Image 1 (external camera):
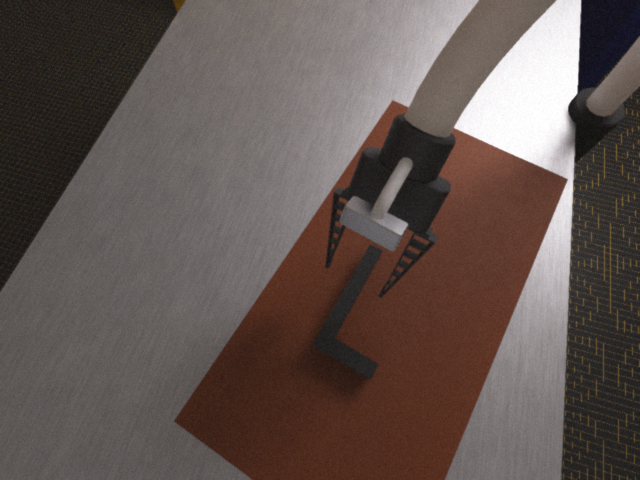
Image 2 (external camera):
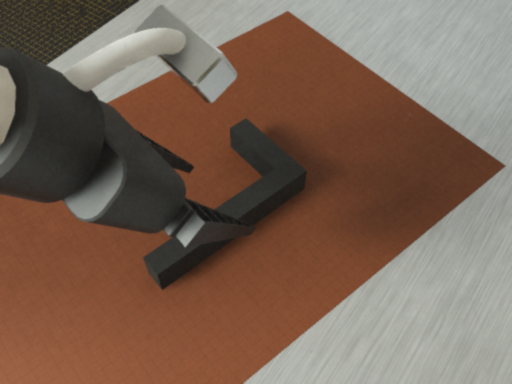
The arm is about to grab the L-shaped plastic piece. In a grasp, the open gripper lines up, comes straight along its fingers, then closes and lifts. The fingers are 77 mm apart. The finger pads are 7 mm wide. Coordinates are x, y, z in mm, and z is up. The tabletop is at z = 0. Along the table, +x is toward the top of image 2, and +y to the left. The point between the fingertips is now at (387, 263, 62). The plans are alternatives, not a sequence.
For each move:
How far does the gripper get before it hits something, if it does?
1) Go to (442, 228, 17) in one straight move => All the way
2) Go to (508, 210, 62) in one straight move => All the way
